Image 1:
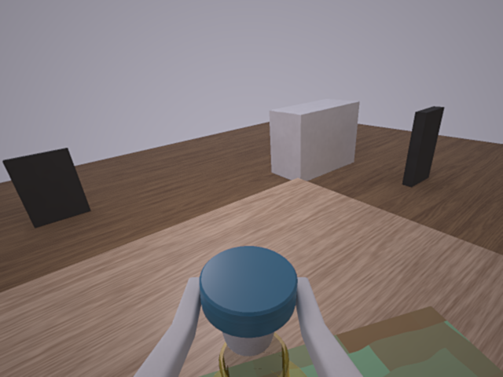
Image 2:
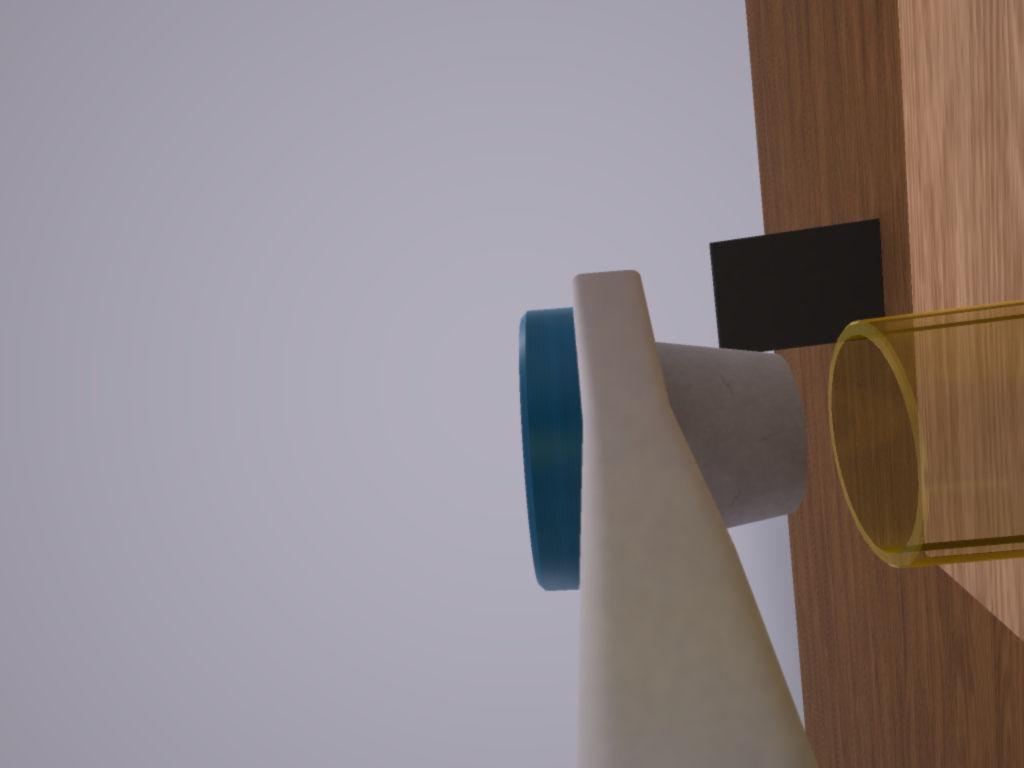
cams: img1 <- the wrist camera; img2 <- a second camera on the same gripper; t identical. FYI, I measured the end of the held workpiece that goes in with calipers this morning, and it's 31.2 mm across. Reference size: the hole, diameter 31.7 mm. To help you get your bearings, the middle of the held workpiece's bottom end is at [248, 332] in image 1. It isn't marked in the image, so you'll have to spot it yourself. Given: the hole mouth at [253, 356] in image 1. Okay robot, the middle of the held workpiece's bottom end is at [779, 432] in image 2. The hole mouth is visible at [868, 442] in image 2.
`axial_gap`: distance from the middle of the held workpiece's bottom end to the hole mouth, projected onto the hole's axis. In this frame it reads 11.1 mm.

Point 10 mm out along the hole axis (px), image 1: [252, 343]
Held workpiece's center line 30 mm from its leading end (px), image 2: [585, 445]
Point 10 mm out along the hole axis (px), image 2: [797, 449]
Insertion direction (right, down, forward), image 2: [0.98, -0.12, -0.13]
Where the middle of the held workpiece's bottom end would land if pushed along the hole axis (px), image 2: [855, 424]
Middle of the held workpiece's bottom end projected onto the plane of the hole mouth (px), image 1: [250, 347]

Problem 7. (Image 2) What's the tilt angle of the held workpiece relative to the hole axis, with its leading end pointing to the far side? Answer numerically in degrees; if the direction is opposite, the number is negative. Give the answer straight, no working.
3

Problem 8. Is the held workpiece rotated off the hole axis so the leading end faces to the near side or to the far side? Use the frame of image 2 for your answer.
Far side

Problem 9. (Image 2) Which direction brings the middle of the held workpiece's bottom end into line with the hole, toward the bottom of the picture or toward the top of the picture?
Down

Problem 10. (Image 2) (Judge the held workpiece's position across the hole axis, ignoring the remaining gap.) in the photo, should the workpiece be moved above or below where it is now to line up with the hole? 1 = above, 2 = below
2

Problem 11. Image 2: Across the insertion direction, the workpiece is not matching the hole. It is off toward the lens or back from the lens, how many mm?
Back from the lens, 4.4 mm.

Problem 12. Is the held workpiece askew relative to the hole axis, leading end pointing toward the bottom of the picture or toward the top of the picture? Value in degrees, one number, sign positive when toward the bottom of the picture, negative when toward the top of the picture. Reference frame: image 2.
3
